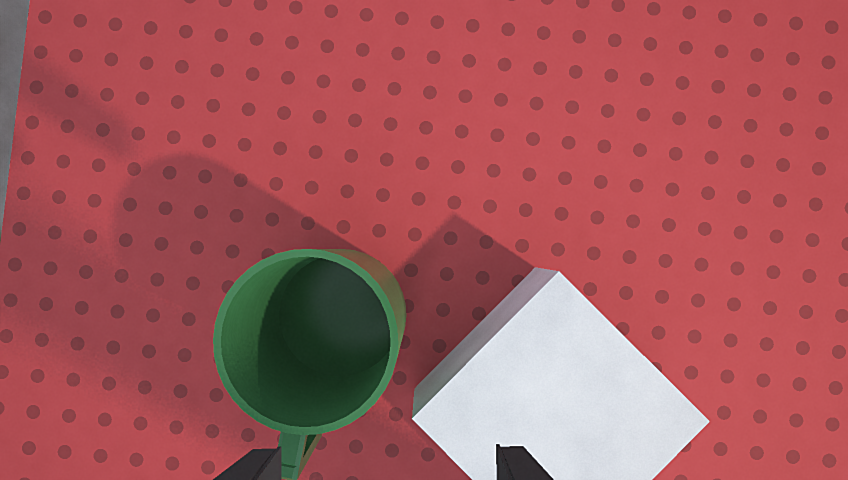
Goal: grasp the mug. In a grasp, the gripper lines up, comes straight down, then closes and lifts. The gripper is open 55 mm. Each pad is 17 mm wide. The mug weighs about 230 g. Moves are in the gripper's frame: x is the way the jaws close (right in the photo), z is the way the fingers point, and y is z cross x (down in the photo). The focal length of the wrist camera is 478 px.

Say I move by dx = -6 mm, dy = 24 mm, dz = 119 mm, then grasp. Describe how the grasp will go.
A finger hits the mug on the way in.

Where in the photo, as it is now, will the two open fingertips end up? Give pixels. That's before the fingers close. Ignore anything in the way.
(341, 414) and (450, 412)
